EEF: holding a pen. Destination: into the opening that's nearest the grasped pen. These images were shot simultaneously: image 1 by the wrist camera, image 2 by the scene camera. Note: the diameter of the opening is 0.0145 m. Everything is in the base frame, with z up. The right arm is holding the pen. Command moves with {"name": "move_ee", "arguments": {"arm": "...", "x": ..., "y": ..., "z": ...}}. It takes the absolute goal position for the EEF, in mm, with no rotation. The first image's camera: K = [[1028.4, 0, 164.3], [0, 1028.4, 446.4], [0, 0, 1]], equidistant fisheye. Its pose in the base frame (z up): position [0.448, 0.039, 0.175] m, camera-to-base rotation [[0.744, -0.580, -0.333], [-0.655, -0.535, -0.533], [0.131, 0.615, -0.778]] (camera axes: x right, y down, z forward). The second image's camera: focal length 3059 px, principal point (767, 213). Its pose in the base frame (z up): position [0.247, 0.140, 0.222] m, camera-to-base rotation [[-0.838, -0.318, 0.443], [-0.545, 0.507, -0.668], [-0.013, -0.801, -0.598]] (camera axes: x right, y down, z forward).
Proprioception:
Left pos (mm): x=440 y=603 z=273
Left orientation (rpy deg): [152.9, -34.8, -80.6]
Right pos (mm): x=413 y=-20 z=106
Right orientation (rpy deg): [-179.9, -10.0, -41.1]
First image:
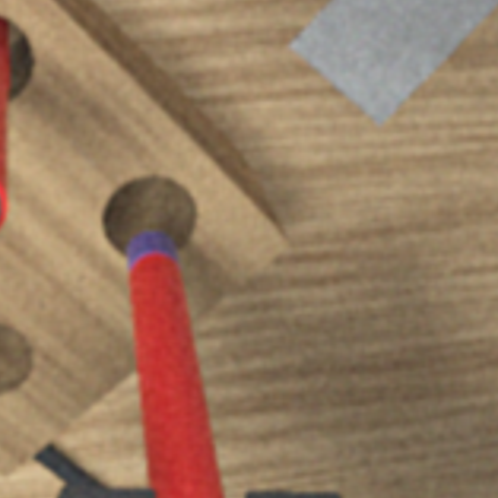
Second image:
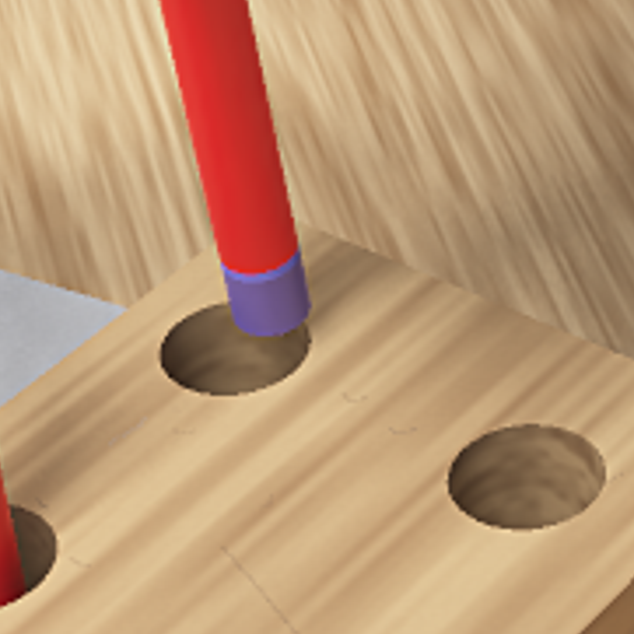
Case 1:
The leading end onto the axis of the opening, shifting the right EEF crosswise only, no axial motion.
{"name": "move_ee", "arguments": {"arm": "right", "x": 416, "y": -17, "z": 106}}
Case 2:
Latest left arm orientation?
[152.9, -34.8, -80.6]
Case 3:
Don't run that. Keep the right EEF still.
{"name": "move_ee", "arguments": {"arm": "right", "x": 413, "y": -20, "z": 106}}
